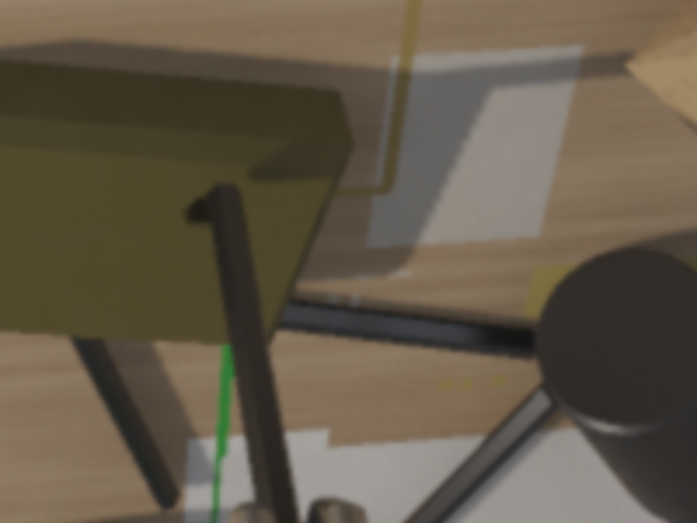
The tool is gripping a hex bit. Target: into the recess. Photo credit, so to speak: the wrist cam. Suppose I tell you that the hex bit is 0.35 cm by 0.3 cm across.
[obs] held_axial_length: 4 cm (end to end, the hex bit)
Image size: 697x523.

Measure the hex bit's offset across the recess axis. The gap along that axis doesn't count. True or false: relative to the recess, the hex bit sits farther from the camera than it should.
False
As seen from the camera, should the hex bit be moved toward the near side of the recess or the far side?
far
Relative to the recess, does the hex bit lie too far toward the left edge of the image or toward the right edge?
It lies too far toward the right edge.
